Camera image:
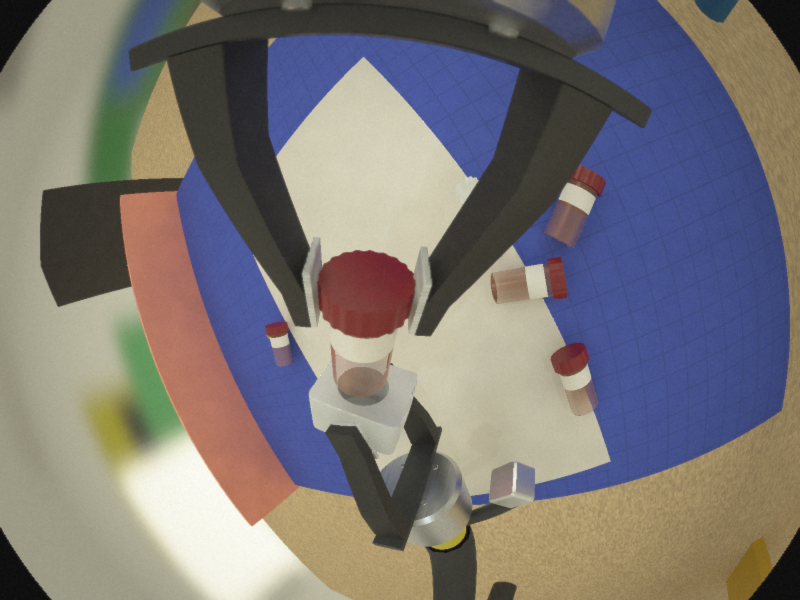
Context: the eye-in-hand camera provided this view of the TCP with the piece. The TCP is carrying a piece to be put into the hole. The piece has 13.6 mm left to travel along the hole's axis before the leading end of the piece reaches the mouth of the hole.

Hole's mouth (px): x=363, y=385
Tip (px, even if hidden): x=360, y=374
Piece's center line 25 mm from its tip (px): x=362, y=344
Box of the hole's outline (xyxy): [337, 366, 388, 405]
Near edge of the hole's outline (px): x=362, y=405
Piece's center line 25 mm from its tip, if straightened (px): x=362, y=337
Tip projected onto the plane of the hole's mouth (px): x=359, y=390

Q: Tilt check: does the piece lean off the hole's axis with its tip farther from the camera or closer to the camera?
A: Farther

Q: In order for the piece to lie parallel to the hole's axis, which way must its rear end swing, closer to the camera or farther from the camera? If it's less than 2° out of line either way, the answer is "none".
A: Farther

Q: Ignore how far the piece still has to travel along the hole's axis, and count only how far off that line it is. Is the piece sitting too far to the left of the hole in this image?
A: Yes

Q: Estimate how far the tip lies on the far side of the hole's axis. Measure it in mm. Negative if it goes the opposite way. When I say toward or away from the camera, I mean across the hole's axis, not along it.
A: -4.2
